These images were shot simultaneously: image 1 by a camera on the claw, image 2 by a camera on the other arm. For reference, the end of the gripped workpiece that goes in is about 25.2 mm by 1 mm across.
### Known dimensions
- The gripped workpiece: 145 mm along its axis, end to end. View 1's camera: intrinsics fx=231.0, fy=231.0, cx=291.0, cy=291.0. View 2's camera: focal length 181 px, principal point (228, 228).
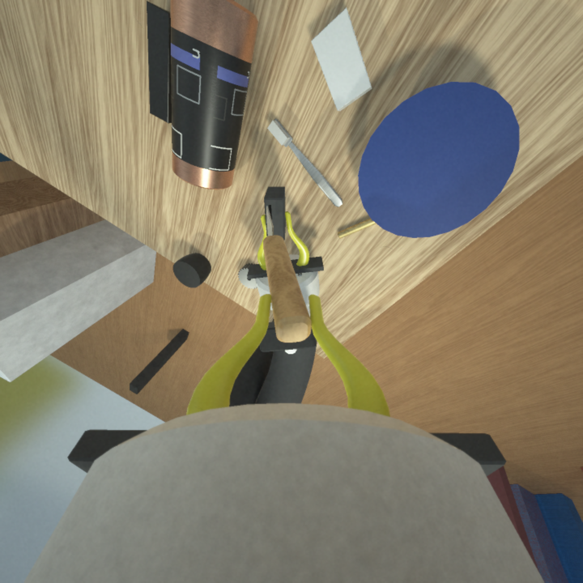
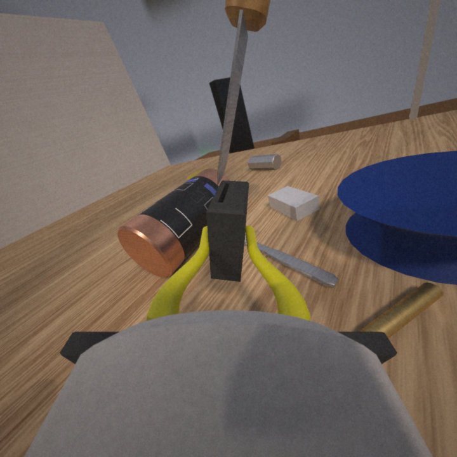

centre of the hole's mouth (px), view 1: (270, 219)
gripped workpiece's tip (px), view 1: (266, 217)
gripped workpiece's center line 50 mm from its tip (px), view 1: (272, 239)
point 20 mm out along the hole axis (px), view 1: (268, 227)
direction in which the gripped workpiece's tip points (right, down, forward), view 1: [-0.16, -0.58, 0.80]
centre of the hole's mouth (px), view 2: (224, 191)
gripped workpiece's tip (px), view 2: (220, 179)
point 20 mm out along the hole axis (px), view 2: (224, 152)
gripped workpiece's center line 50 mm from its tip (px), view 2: (239, 56)
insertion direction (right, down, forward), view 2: [-0.01, 0.83, 0.56]
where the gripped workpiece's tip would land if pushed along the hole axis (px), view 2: (220, 188)
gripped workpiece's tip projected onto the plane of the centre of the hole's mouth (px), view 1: (267, 215)
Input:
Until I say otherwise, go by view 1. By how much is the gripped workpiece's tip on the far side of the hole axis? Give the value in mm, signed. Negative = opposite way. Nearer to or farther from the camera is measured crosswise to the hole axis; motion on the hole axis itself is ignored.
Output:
-3.0
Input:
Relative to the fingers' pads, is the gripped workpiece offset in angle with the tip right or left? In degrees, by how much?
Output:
left, 9.5°
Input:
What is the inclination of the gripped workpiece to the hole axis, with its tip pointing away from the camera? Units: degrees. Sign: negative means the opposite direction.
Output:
2.9
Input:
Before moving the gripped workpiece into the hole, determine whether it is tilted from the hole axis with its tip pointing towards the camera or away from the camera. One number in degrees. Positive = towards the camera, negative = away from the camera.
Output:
-2.9
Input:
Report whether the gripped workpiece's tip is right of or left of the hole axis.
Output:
left
